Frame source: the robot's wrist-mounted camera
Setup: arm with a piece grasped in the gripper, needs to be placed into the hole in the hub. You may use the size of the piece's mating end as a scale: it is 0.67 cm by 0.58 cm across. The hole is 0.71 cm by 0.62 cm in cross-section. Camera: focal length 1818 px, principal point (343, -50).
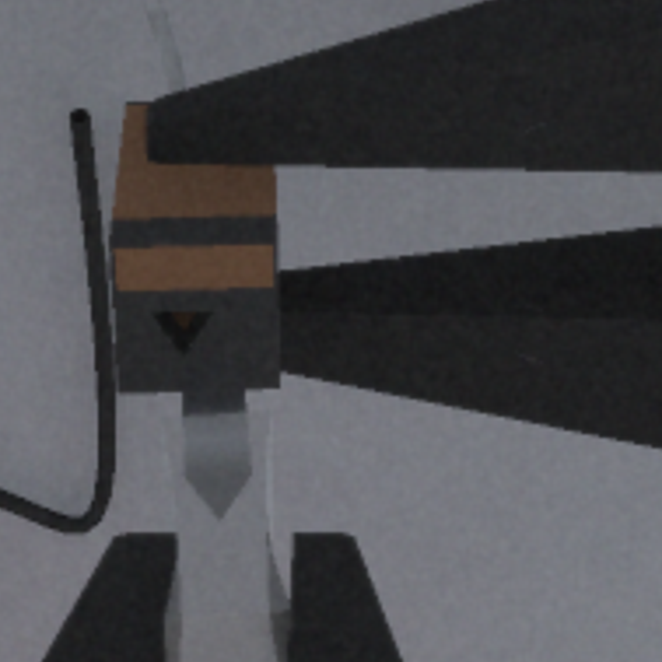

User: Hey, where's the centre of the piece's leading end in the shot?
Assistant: (211, 373)
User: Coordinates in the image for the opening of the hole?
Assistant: (182, 327)
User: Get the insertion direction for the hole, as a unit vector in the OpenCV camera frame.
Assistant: [-0.05, -0.40, 0.91]
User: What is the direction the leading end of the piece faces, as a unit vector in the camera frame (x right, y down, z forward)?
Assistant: [-0.10, -0.41, 0.91]
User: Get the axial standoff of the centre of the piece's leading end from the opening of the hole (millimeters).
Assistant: 6.8 mm
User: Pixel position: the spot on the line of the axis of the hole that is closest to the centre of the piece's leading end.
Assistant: (180, 364)
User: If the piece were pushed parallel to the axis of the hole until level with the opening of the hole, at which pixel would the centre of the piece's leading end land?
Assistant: (212, 337)
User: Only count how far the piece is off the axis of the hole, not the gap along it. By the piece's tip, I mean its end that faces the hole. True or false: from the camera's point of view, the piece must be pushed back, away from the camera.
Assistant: False
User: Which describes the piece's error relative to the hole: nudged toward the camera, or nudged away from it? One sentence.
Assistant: It's nudged away from the camera.
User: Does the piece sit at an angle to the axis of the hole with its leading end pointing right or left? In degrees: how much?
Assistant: left, 3°
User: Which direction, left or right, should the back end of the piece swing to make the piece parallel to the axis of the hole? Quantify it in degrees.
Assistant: left, 3°
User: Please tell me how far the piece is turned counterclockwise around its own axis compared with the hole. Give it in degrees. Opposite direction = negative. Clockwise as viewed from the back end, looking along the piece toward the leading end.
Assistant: 0
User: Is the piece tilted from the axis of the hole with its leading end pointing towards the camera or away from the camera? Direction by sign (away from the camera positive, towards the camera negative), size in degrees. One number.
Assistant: 0
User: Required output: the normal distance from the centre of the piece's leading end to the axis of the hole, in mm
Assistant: 3.7 mm
